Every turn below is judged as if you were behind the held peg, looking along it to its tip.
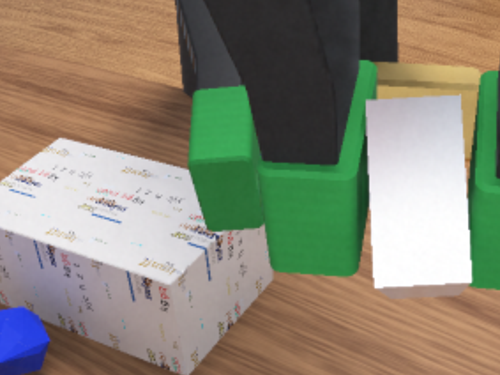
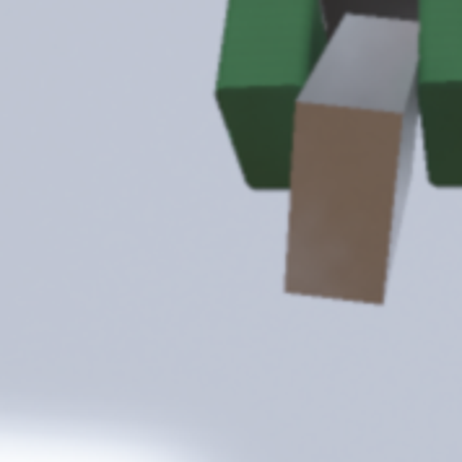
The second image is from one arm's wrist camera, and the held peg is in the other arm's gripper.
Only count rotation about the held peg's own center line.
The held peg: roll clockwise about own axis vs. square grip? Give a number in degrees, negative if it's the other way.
-8
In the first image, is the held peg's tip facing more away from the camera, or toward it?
away
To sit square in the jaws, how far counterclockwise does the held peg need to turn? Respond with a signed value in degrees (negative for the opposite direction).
-8
